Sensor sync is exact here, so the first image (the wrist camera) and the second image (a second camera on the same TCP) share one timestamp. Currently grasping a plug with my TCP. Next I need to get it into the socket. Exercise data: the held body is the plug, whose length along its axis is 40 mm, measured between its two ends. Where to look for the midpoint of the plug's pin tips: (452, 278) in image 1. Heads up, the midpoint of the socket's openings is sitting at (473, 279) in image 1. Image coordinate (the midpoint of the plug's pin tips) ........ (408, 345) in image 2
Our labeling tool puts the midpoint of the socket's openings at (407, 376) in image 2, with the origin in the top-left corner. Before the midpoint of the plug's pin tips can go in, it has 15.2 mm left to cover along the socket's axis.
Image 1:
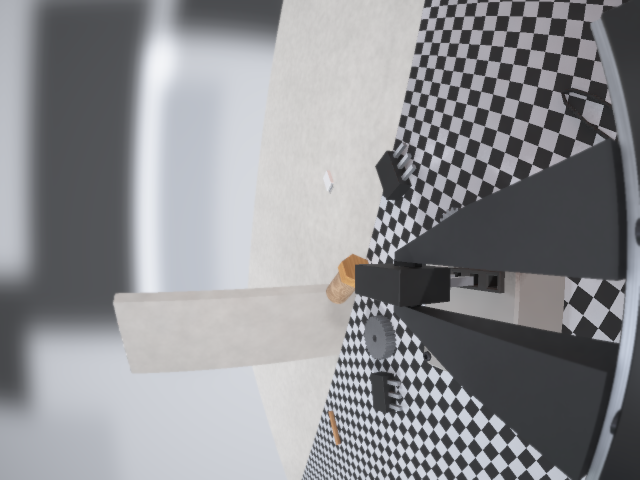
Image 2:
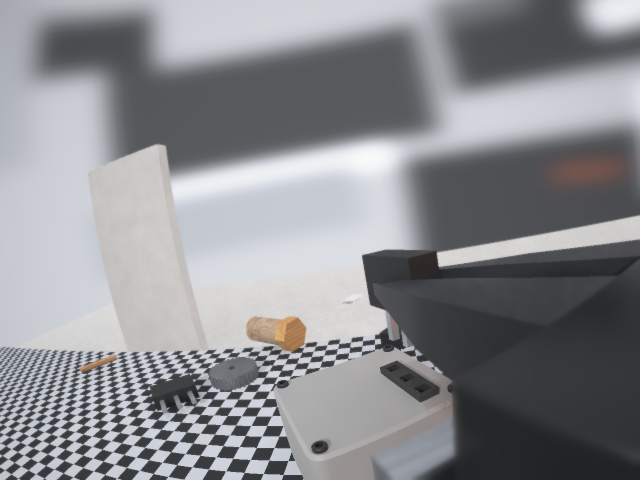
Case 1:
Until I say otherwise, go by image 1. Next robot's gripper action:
Tilt the plug's rear end 3 degrees toward the viewer, pivoting on its leading end. Shift the plug 1.7 mm toward the bottom of the picture and 1.3 mm away from the viewer. Then push it straight in.
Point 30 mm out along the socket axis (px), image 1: (425, 285)
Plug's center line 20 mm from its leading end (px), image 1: (416, 280)
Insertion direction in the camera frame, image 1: [0.92, -0.02, 0.39]
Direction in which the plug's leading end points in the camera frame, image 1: [0.94, 0.00, 0.34]
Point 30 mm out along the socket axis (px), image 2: (400, 314)
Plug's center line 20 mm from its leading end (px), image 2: (403, 300)
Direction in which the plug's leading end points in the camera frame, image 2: [0.18, 0.98, 0.07]
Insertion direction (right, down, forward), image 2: [0.18, 0.98, 0.12]
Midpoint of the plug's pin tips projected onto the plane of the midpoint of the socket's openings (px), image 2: (412, 375)
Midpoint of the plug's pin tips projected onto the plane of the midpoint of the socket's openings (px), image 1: (474, 275)
